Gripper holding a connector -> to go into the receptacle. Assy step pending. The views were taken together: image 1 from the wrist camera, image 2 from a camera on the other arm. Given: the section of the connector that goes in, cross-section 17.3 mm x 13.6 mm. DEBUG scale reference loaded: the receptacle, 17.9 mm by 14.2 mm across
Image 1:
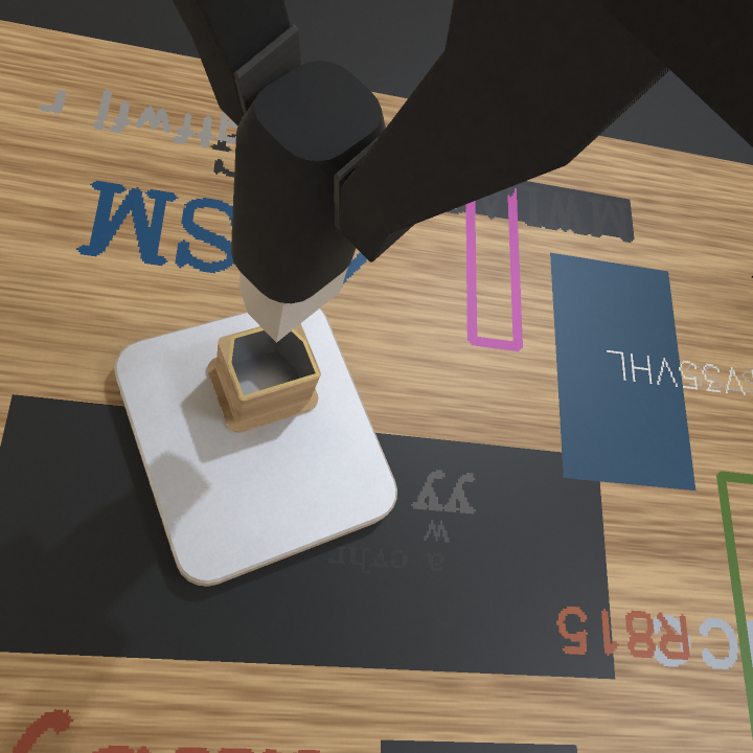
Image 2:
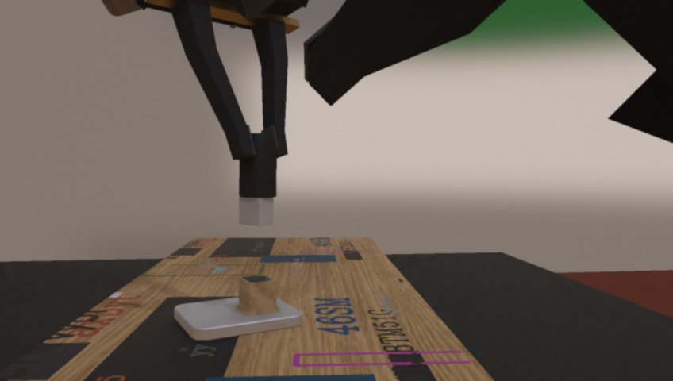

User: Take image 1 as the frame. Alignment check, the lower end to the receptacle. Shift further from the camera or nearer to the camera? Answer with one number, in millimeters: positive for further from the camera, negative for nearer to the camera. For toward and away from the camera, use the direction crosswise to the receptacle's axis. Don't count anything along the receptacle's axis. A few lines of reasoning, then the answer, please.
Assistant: Image 1: lower end at (285, 293), receptacle at (269, 357)
Image 2: lower end at (257, 224), receptacle at (257, 278)
Let g be the gap along the axis, d the offset away from image 1's camera, and s the offset to the right in image 1
s ≈ -0.1 mm
In image 1 it looks 13.0 mm out along the axis: 0.4 g + 0.92 d = 13.0
In image 2 it looks 31.6 mm out along the axis: 0.98 g - 0.04 d - 0.2 s = 31.6
Solving: g = 32.2 mm, d = 0.1 mm
Answer: -0.1
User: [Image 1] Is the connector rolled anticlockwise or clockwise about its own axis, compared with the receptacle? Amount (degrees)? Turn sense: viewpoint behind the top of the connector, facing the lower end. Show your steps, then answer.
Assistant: Across its lower end, its midline runs from (262, 270) to (308, 317)
Matched to the receptacle, that would run from (273, 265) to (297, 323)
So it's rolled about 22° anticlockwise
Answer: 22° anticlockwise
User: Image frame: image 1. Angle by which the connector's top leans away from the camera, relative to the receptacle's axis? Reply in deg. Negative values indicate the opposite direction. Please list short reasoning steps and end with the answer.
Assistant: If it were straight, the connector would be seen about 28° from end-on
It's seen about 29° from end-on
Its top leans 29 - 28 = 1° further from the camera, so its lower end points nearer to the camera
Answer: 1
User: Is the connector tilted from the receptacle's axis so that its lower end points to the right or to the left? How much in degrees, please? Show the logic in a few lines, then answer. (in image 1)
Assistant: Lower end at (285, 293)
50 mm back along its center line: (316, 123)
If it were straight, that would be at (326, 128)
The difference has a component of 10.4 px to the left
At about 7.26 px/mm, that's 10.4 / 7.26 = 1.4 mm
Its top leans asin(1.4 / 50) = 2° that way, so its lower end points to the right
Answer: 2° right
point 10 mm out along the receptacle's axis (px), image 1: (274, 340)
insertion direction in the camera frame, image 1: [-0.22, 0.36, 0.90]
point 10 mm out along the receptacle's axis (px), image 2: (257, 261)
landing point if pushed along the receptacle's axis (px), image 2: (257, 278)
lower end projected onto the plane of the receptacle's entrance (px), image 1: (269, 356)
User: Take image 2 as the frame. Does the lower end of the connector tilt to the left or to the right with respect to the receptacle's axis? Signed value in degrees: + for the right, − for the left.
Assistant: -1
